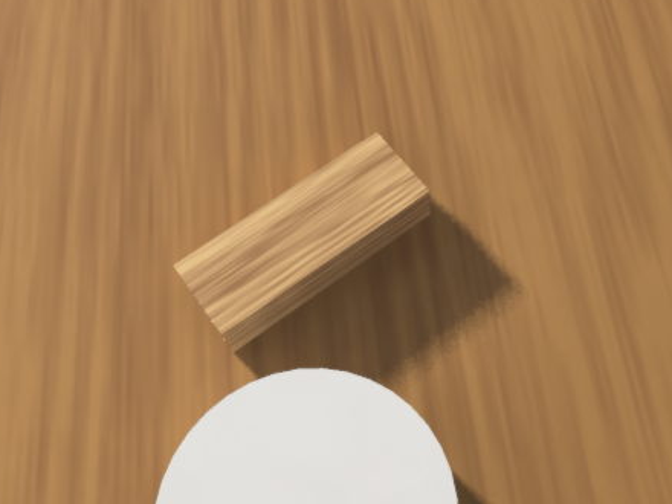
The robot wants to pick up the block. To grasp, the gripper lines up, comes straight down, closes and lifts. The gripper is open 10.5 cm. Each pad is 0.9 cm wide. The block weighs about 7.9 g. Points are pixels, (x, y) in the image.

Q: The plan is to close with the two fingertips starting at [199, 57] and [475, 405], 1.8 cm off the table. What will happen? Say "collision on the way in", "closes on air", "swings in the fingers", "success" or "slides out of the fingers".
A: closes on air
